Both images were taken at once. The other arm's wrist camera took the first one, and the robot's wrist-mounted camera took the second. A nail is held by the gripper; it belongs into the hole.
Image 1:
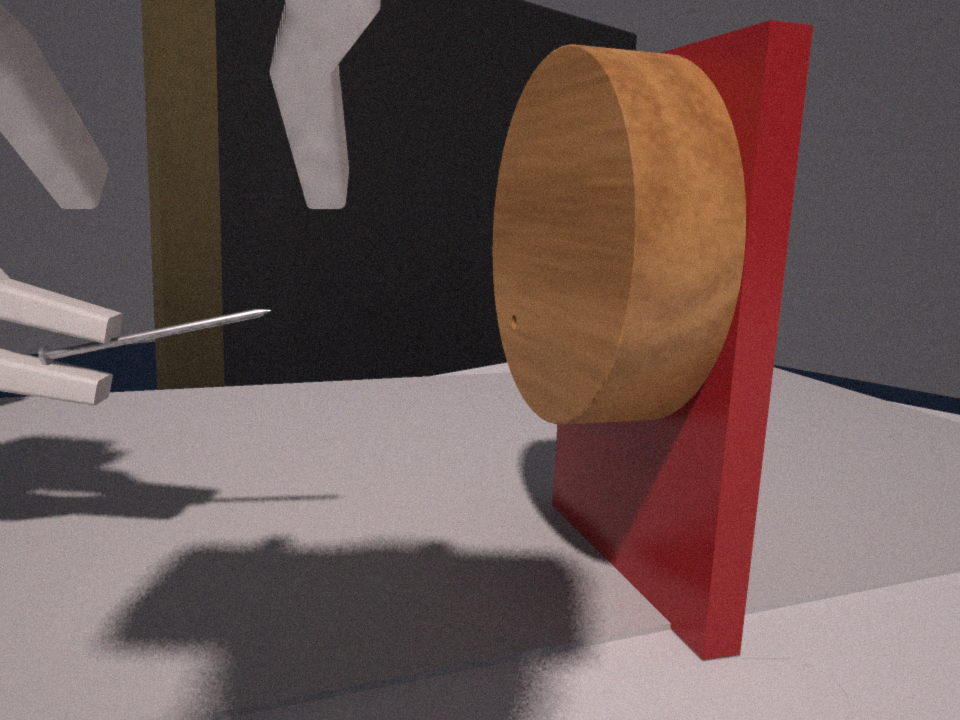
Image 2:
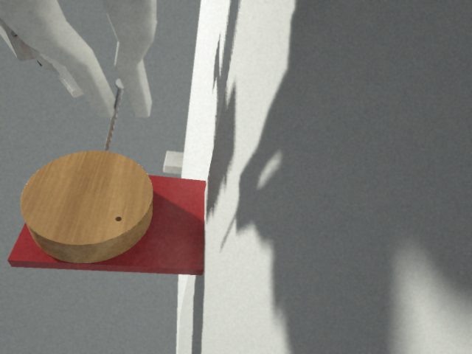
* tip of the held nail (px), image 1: x=270, y=310
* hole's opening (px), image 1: x=514, y=321
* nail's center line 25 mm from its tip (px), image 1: x=168, y=331
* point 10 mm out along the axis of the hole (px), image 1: x=477, y=322
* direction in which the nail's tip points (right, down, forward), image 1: [0.98, -0.20, -0.02]
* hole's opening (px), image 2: x=118, y=218
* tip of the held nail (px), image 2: x=105, y=151
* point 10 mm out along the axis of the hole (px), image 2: x=117, y=210
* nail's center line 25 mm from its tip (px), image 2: x=111, y=126
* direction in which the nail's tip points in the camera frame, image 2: [-0.43, 0.41, 0.80]
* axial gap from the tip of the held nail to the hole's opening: 61.8 mm
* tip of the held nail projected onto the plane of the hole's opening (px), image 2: x=113, y=218
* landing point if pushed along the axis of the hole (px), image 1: x=515, y=309

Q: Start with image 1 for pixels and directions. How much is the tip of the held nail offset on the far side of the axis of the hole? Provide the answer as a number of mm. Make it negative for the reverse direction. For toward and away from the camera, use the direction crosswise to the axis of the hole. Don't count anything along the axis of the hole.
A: -0.9

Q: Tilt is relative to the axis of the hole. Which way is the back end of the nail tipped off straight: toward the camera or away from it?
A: The back end is tipped away from the camera.

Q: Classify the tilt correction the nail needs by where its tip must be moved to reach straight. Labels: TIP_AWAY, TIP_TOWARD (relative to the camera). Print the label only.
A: TIP_AWAY

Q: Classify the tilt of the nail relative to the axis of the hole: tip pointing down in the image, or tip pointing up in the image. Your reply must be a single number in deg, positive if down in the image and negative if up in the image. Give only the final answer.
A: -11

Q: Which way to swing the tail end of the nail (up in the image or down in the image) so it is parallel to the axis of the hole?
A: up

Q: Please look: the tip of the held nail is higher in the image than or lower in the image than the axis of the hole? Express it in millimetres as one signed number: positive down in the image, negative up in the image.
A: -3.2

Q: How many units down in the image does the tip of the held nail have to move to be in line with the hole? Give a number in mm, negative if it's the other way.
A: 3.2
